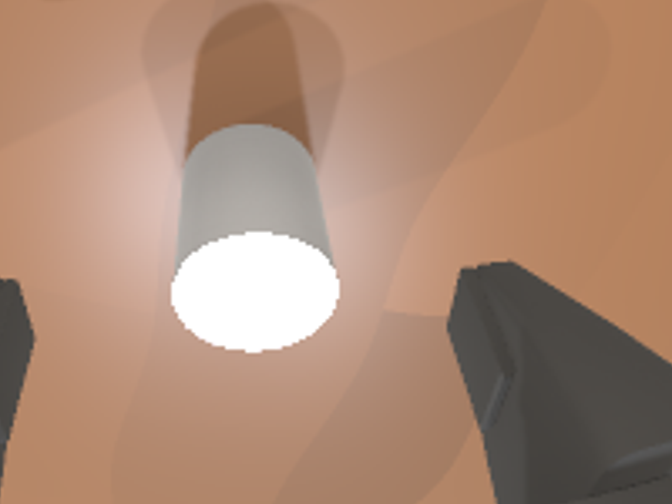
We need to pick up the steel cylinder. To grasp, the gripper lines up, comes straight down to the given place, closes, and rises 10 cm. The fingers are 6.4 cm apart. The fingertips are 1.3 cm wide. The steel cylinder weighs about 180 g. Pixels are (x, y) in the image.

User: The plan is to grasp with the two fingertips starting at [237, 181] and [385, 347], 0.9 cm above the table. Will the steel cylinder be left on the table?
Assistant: Yes.
